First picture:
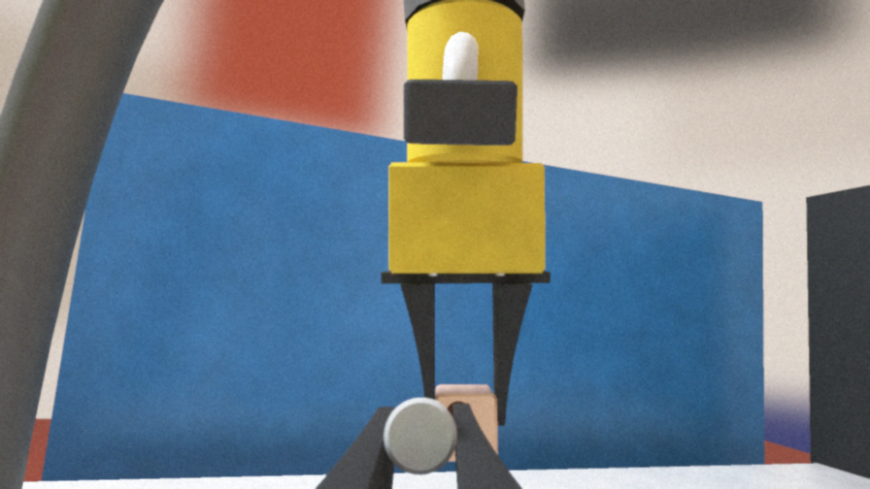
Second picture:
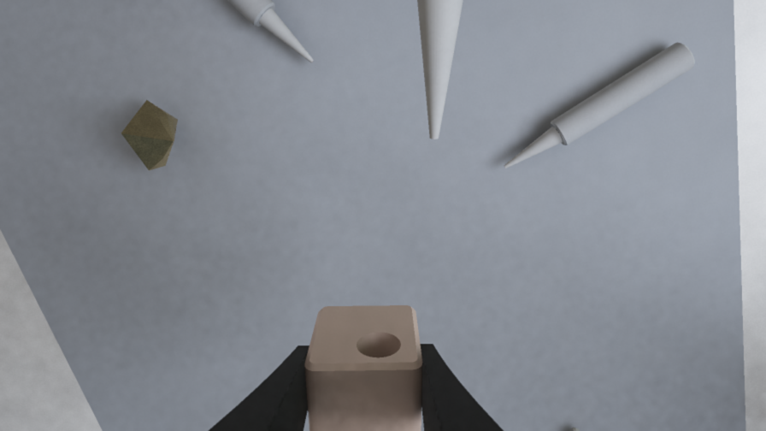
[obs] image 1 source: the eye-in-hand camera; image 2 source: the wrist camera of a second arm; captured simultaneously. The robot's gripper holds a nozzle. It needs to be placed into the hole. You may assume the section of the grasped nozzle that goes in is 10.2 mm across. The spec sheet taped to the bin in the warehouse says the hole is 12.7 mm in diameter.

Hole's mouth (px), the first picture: [458, 413]
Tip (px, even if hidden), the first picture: [429, 419]
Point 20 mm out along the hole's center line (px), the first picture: [459, 421]
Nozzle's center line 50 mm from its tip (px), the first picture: [426, 424]
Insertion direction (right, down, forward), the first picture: [-0.01, 0.14, 0.99]
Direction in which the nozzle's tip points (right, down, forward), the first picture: [-0.01, 0.29, 0.96]
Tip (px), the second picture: [434, 137]
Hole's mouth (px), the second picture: [378, 344]
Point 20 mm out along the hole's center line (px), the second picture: [377, 281]
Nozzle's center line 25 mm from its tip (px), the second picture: [439, 20]
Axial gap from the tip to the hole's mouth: 60 mm
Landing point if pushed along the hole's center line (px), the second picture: [428, 361]
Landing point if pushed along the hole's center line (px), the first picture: [432, 397]
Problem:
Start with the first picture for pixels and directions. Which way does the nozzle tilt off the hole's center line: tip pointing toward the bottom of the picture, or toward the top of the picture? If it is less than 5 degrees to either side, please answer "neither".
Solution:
Down
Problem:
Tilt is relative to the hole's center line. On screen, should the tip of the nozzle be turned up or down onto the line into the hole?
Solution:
up
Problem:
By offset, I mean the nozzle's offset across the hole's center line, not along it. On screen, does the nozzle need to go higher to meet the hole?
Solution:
No
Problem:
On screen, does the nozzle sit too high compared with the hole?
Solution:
Yes
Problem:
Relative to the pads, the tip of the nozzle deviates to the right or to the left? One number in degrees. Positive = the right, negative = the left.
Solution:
-1
